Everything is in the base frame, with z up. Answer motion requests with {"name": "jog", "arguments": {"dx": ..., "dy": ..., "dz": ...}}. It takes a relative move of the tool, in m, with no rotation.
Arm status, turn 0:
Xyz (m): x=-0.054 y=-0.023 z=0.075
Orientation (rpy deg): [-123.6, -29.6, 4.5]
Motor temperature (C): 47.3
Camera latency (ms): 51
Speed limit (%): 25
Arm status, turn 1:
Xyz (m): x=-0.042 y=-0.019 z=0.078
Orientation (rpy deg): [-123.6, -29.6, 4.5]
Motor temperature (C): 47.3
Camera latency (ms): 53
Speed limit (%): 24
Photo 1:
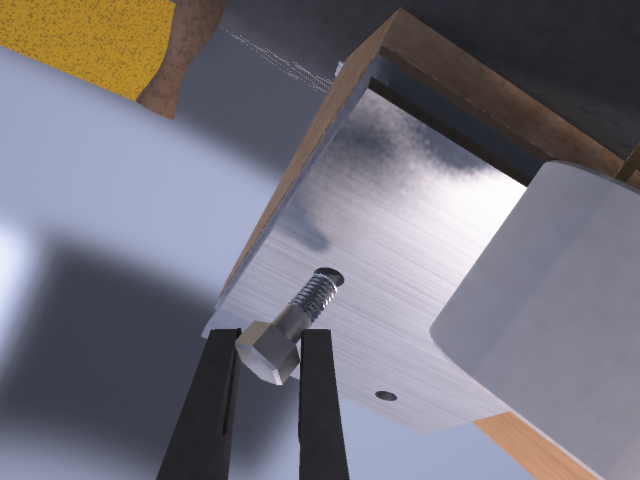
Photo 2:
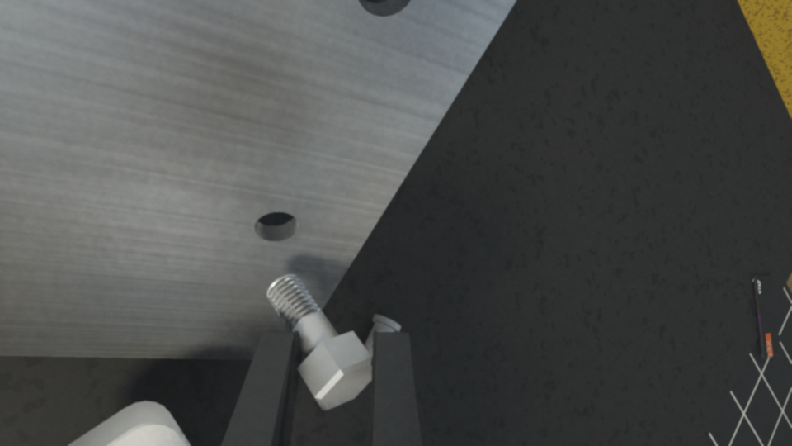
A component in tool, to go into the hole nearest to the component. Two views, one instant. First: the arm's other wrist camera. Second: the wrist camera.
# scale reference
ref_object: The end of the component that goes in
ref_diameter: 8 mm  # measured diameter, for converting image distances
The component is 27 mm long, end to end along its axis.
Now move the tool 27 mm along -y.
{"name": "jog", "arguments": {"dx": 0.000, "dy": -0.027, "dz": 0.000}}
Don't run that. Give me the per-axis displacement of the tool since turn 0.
x=0.012 y=0.004 z=0.003
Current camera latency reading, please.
53 ms
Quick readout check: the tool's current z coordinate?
0.078
